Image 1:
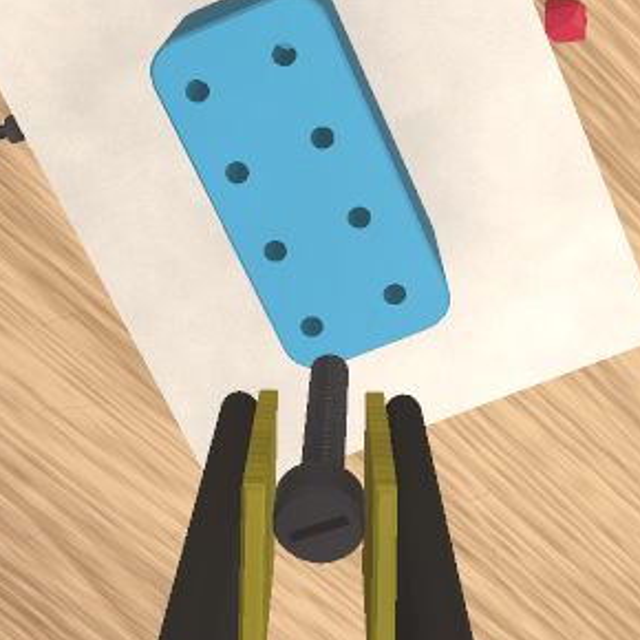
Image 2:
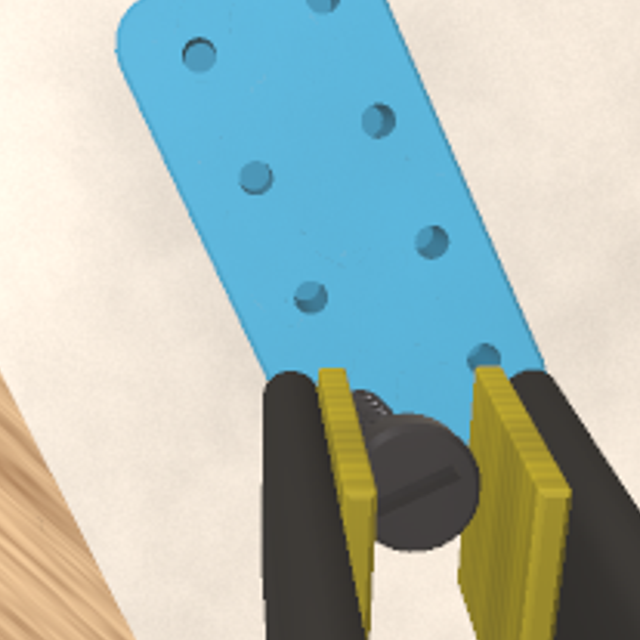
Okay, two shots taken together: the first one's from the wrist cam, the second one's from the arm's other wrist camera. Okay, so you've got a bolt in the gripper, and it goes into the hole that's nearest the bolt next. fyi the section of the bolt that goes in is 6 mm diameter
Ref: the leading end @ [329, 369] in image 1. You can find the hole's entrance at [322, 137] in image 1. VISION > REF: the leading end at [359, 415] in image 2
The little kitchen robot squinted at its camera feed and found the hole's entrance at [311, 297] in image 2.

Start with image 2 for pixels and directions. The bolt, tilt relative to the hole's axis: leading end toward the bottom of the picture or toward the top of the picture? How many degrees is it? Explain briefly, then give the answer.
Leading end at [359, 415]
20 mm back along its center line: [398, 466]
If it were straight, that would be at [388, 473]
The difference has a component of 6.9 px toward the top of the picture
At about 10.58 px/mm, that's 6.9 / 10.58 = 0.7 mm
Its back end leans asin(0.7 / 20) = 2° that way, so its leading end points toward the bottom of the picture
So: Down, 2 deg
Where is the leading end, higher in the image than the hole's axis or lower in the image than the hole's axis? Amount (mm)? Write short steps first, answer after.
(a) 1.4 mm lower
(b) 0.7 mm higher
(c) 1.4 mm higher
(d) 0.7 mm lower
Leading end at [359, 415], hole at [311, 297]
Gap along the axis ≈ 88.8 mm
Pushed straight in, it lands at [298, 290]
Its miss has a component of 7.4 px toward the top of the picture
Scale that way ≈ 5.25 px/mm
Offset = 7.4 / 5.25 = 1.4 mm
So: c
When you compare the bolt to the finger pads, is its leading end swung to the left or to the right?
Left
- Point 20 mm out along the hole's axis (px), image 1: [321, 170]
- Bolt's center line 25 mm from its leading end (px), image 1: [319, 511]
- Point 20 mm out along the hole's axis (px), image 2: [321, 316]
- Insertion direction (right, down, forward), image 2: [0.01, -0.15, 0.99]
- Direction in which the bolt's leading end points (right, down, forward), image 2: [-0.03, -0.11, 0.99]
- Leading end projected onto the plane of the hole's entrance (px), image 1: [331, 143]
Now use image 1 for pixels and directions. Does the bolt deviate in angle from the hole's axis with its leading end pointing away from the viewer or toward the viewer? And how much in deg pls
Toward, 2 deg
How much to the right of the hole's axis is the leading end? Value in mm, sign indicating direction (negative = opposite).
2.3
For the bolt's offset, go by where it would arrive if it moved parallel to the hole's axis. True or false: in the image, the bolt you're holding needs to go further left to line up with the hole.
True
